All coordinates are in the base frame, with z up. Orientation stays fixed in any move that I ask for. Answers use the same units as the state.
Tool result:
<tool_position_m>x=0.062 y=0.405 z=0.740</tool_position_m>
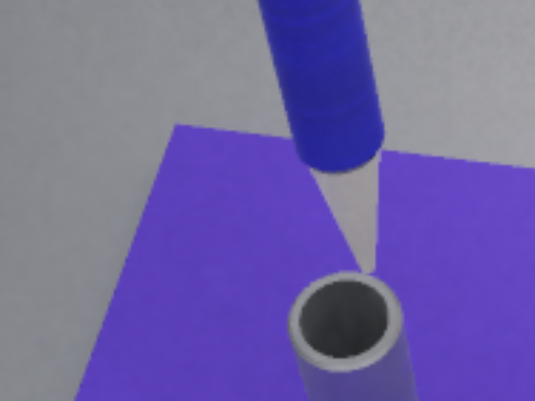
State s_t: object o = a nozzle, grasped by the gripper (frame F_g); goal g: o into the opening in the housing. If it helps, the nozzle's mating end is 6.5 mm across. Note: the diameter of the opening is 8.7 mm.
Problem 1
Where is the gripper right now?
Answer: x=0.062 y=0.405 z=0.740

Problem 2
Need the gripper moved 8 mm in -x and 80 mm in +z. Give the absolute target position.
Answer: x=0.054 y=0.405 z=0.820
